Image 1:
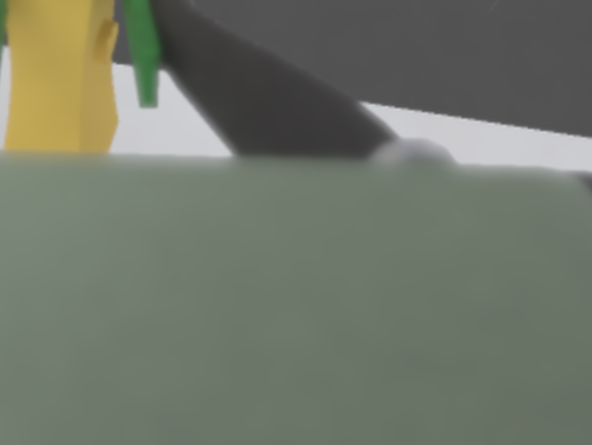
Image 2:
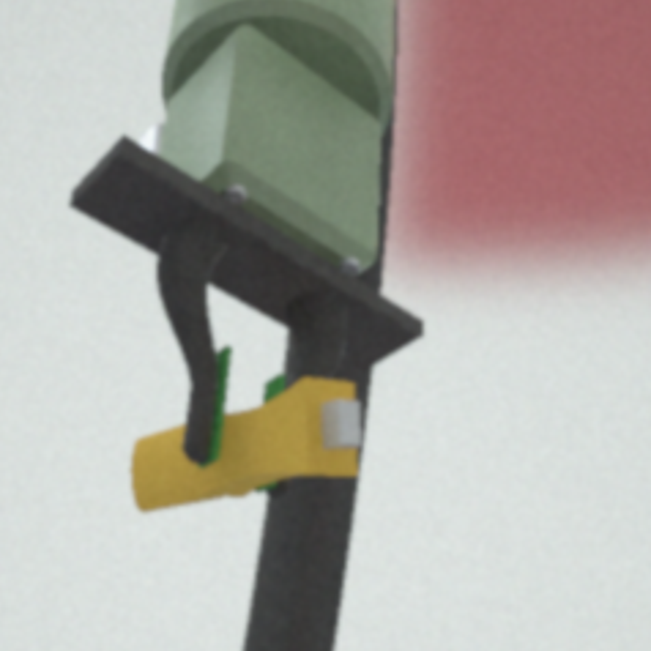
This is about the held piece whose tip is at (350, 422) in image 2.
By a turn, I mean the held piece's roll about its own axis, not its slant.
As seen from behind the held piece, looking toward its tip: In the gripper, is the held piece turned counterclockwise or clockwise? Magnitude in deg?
clockwise, 19 degrees
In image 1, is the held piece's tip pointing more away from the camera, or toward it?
away
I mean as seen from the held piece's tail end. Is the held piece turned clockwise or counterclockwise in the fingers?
clockwise
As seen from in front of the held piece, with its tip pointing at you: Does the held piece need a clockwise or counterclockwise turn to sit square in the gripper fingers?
clockwise
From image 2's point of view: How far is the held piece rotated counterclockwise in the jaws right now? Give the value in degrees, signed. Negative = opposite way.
+19
